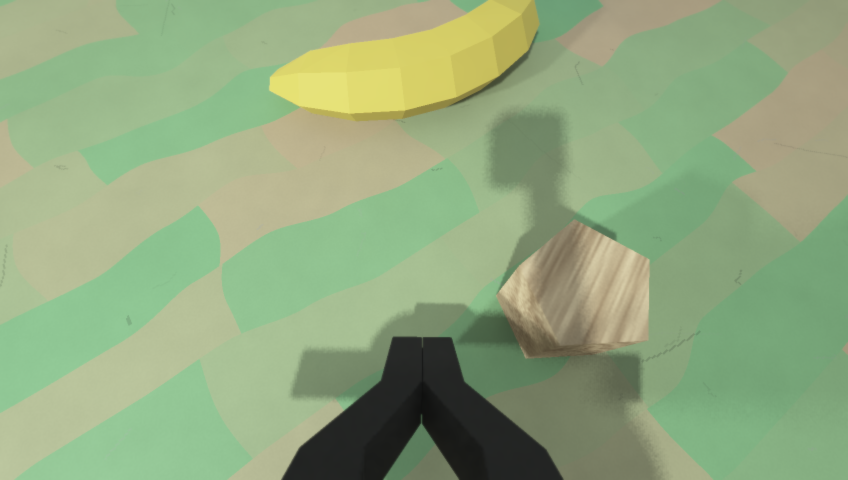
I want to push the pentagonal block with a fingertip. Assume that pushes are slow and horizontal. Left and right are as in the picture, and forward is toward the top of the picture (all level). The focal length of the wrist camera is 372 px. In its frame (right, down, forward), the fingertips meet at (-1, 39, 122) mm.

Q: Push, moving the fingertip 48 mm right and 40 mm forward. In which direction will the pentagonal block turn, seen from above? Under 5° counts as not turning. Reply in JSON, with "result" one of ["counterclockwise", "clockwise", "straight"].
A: {"result": "clockwise"}

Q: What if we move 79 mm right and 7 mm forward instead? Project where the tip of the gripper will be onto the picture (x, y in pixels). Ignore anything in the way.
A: (653, 335)

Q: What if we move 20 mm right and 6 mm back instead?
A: (482, 375)
